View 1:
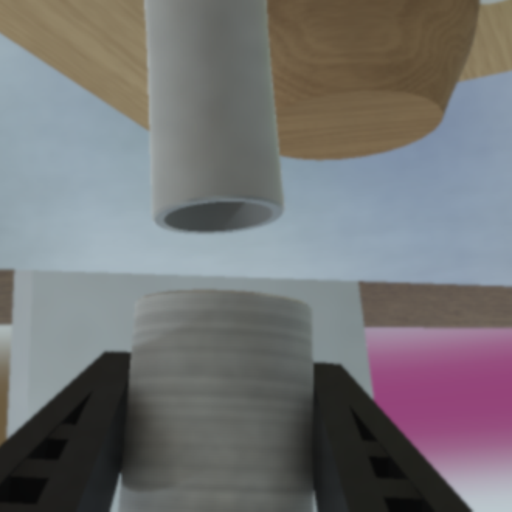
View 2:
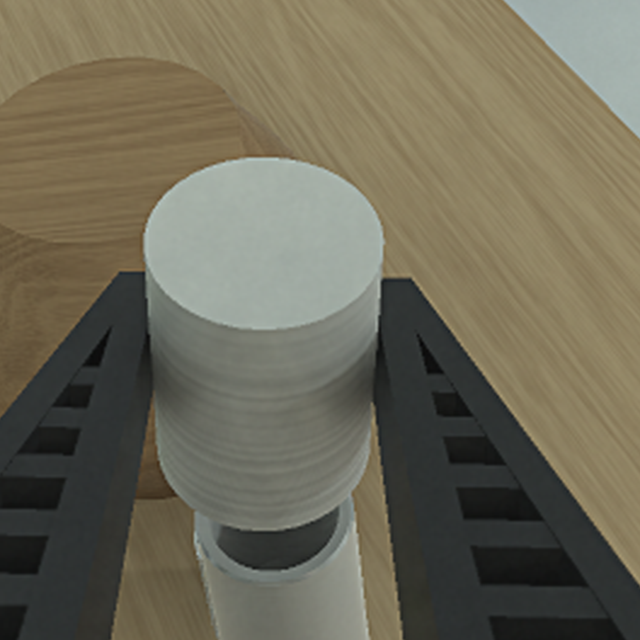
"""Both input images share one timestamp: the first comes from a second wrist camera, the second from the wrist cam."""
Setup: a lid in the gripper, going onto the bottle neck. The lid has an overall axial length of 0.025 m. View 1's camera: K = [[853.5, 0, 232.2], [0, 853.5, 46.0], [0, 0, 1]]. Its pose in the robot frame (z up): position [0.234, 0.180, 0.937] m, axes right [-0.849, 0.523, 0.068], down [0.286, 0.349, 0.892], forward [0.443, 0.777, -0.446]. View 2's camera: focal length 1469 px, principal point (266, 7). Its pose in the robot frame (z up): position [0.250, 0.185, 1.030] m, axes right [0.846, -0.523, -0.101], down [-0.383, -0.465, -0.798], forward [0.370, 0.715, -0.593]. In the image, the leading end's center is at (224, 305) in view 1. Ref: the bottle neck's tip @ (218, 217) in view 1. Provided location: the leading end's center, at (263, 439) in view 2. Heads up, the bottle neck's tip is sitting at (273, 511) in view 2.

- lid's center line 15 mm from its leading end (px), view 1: (217, 459)
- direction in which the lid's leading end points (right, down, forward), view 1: [0.04, -0.90, 0.44]
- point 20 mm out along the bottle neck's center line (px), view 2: (250, 372)
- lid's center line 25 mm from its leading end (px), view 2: (263, 241)
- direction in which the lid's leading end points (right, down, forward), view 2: [0.00, 0.81, 0.59]
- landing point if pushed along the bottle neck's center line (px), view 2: (273, 502)
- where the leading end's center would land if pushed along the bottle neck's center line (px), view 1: (218, 219)
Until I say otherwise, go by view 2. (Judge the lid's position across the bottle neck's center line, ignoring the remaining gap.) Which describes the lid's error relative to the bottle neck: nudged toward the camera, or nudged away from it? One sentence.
It's nudged away from the camera.
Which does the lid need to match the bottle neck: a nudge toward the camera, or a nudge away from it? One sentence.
It needs a nudge toward the camera.
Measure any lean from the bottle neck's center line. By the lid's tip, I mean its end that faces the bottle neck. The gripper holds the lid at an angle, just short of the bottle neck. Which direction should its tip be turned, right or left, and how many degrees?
Right, 6 degrees
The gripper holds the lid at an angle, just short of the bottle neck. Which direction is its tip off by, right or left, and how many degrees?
Left, 6 degrees
